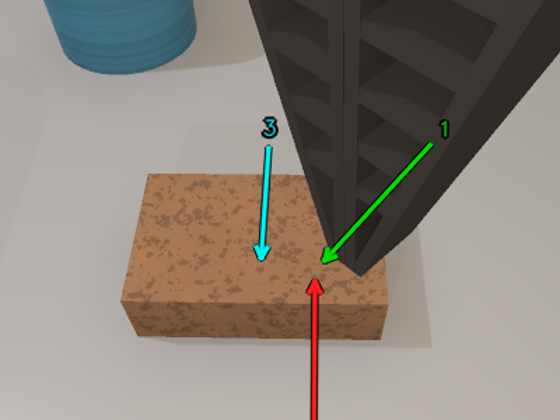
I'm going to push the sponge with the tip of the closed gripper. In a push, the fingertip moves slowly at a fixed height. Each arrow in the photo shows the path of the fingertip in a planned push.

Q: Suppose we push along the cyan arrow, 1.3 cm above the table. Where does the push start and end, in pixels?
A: From (268, 147) to (261, 258)

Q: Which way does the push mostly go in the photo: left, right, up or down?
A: down

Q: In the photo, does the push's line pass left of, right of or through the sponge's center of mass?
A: Through it

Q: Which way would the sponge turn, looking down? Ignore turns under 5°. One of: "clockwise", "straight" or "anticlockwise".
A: straight
